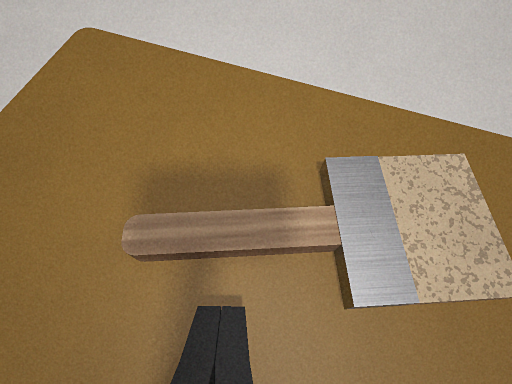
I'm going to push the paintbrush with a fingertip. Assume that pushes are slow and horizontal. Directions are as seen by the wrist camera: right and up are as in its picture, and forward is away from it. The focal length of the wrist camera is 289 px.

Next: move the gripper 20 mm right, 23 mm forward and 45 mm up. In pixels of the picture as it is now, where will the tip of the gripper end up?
(270, 200)

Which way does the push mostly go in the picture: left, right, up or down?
up

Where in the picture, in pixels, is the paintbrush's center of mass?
(354, 227)

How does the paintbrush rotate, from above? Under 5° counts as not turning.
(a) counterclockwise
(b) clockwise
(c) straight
b
